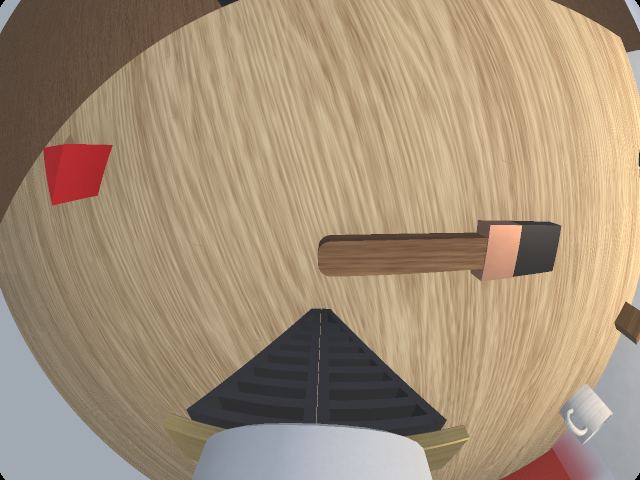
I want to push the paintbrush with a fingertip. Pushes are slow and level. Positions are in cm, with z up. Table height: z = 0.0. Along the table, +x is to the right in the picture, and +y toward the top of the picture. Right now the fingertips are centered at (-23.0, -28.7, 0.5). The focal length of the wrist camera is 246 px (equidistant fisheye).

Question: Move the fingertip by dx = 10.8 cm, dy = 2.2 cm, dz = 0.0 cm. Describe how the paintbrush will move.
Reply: It slides along with almost no turn.

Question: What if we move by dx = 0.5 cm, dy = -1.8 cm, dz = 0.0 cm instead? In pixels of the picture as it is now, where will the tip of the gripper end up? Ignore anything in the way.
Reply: (329, 341)

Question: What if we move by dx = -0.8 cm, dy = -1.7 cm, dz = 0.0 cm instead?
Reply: (307, 339)
